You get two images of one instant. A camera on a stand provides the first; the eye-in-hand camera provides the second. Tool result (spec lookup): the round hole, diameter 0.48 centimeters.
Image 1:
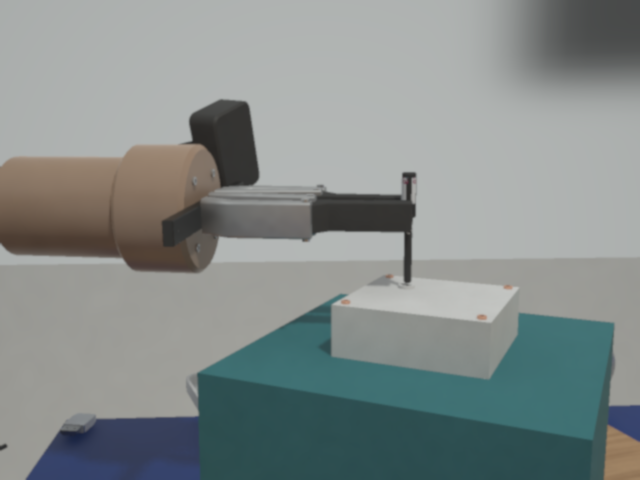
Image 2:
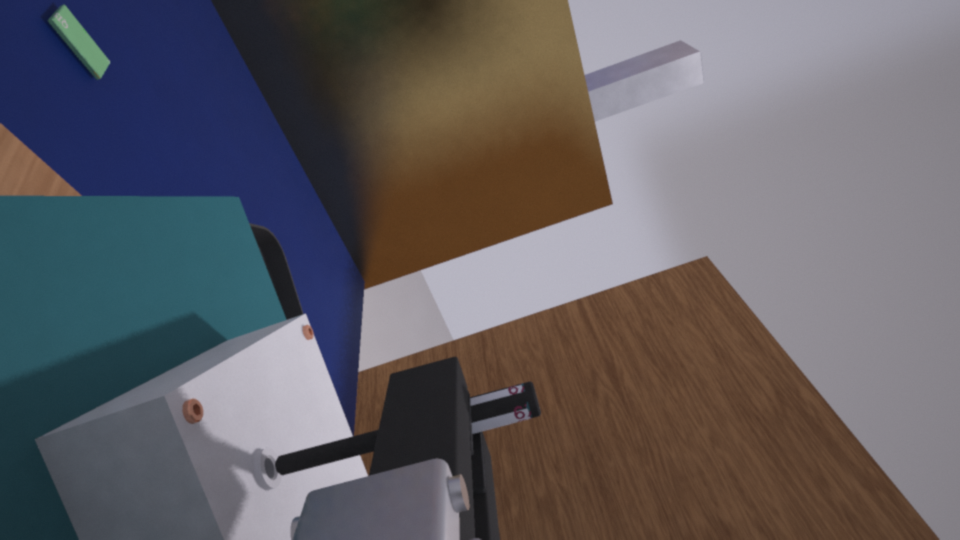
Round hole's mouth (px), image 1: (406, 284)
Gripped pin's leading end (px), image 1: (407, 282)
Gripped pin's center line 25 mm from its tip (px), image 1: (408, 239)
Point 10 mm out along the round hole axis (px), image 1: (406, 267)
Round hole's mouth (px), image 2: (271, 467)
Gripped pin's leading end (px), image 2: (278, 466)
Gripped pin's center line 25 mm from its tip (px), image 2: (379, 439)
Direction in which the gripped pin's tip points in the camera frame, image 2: [-0.96, 0.27, 0.06]
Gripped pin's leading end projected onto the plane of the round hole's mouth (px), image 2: (272, 468)
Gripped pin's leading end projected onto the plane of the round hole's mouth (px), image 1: (407, 284)
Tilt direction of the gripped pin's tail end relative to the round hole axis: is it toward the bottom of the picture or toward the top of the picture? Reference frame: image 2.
Down
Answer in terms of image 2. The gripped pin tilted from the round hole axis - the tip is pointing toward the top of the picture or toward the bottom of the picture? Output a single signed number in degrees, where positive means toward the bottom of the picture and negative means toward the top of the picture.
-3
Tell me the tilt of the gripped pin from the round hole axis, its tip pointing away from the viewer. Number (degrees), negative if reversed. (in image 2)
-2
